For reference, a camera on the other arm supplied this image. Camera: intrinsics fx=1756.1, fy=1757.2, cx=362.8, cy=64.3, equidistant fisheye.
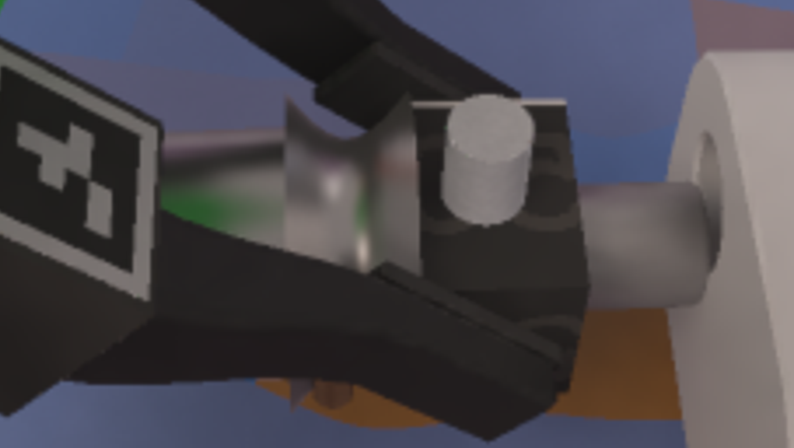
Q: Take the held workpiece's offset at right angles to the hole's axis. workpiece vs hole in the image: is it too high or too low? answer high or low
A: low

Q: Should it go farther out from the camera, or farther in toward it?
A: Farther in toward the camera, 4.3 mm.
